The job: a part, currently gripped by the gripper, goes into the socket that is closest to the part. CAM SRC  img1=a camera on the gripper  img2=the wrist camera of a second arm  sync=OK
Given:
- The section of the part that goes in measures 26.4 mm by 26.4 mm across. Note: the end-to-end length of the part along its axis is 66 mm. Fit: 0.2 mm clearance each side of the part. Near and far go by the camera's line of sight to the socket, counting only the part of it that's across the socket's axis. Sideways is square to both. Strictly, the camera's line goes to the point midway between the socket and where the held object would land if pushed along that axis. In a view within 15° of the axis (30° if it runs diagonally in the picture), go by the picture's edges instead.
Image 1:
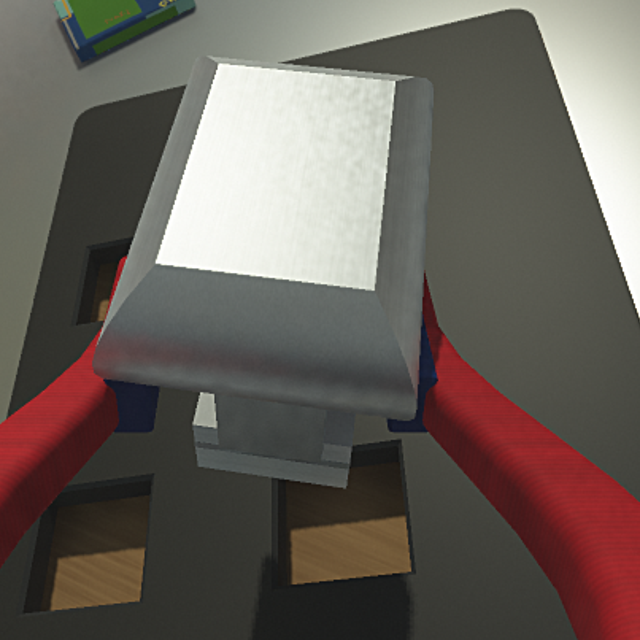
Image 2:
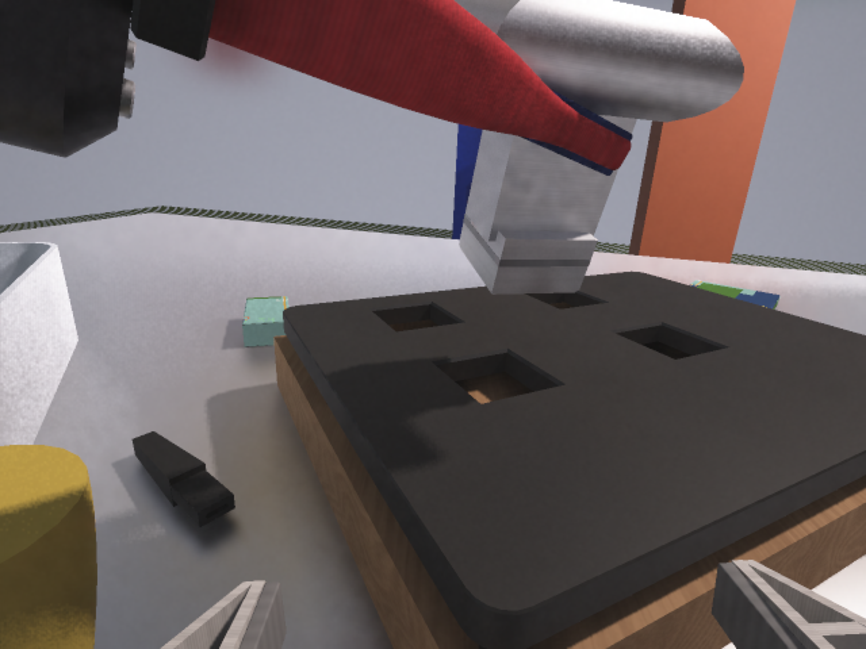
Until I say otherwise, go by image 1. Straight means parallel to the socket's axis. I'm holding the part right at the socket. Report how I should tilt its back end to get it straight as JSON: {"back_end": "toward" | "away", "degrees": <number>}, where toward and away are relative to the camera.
{"back_end": "away", "degrees": 7.5}
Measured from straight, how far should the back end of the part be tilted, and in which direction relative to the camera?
7.5°, away from the camera
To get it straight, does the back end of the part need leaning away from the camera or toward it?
Away from the camera
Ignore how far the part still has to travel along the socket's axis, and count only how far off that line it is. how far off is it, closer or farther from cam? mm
farther, 7 mm
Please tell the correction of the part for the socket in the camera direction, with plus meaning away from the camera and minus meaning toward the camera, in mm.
-7 mm
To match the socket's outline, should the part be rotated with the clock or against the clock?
against
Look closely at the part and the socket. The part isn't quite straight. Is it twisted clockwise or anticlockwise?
clockwise
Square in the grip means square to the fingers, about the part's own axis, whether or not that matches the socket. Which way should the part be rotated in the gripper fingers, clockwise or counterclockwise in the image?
Counterclockwise
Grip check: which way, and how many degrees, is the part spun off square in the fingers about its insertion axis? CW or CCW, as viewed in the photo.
CW 9.0°
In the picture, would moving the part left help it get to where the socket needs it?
No
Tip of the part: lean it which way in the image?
Right
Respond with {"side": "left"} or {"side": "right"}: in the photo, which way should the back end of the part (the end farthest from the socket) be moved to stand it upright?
{"side": "left"}
